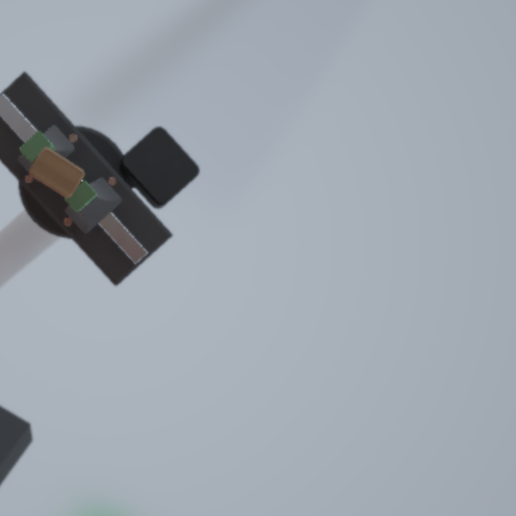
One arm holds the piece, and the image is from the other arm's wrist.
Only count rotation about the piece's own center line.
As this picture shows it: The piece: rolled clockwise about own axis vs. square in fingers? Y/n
no
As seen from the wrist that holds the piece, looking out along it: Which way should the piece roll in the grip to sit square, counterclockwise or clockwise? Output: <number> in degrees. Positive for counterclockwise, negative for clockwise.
15.1
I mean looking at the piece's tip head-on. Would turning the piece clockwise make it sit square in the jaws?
yes
